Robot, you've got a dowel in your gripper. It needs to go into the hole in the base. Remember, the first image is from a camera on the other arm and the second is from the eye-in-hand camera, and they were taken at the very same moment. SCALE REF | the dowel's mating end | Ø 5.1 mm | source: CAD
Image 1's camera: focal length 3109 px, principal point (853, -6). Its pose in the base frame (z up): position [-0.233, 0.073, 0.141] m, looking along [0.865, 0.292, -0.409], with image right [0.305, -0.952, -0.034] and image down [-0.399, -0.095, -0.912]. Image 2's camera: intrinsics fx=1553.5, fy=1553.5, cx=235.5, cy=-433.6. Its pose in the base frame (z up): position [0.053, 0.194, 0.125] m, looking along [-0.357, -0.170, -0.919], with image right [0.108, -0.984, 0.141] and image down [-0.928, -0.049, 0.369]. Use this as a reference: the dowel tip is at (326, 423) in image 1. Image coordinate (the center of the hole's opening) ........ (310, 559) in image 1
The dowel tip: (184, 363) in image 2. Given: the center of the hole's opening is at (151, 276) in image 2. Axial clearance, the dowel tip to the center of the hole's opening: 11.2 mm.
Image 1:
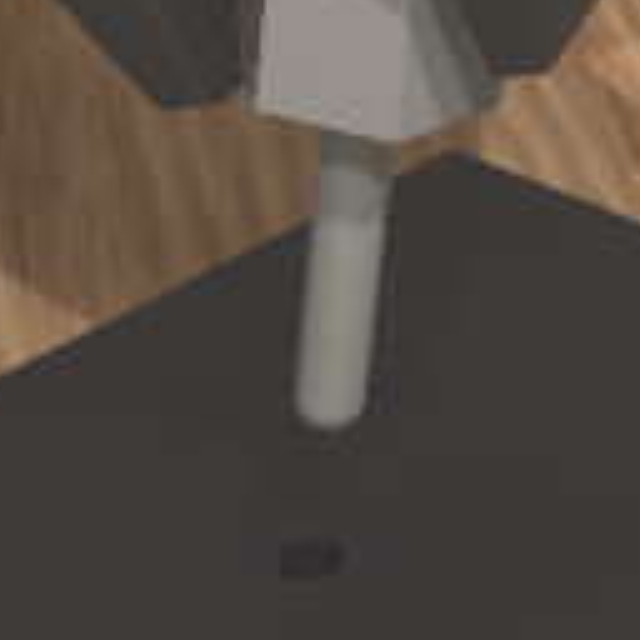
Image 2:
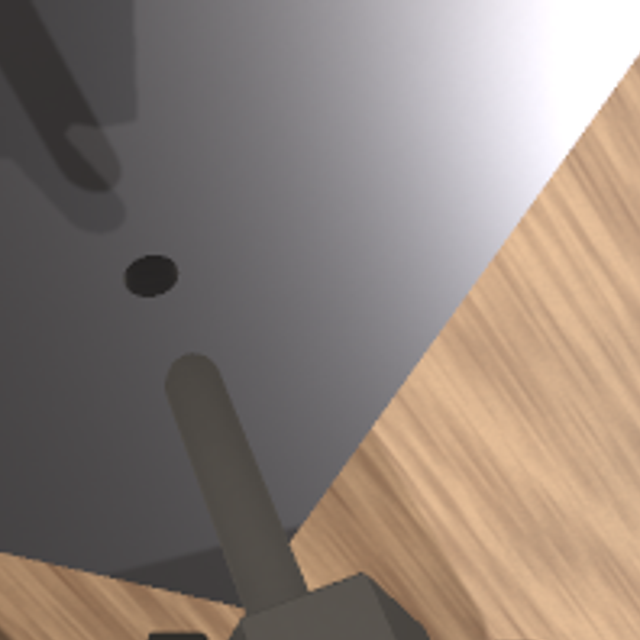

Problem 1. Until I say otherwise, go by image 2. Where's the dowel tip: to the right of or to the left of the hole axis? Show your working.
Tip at (184, 363), hole at (151, 276)
Gap along the axis ≈ 11.2 mm
Pushed straight in, it lands at (172, 265)
Its miss has a component of 22.2 px to the right
Scale that way ≈ 10.44 px/mm
Offset = 22.2 / 10.44 = 2.1 mm
Final answer: Right
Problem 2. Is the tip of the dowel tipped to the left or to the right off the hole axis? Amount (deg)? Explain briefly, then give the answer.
Tip at (184, 363)
20 mm back along its center line: (262, 564)
If it were straight, that would be at (213, 578)
The difference has a component of 51.0 px to the right
At about 12.86 px/mm, that's 51.0 / 12.86 = 4.0 mm
Its back end leans asin(4.0 / 20) = 12° that way, so its tip points to the left
Final answer: 12 degrees left
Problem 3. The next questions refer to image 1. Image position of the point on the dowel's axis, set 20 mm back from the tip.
(352, 185)
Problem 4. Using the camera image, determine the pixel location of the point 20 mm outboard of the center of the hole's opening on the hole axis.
(281, 323)
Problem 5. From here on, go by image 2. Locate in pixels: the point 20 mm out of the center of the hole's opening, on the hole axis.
(172, 462)
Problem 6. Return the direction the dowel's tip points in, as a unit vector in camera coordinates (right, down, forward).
[-0.33, -0.34, 0.88]
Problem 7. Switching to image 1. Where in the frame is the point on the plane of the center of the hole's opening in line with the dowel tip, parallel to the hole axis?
(342, 553)
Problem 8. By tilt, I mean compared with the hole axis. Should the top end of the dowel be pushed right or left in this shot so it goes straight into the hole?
Left.
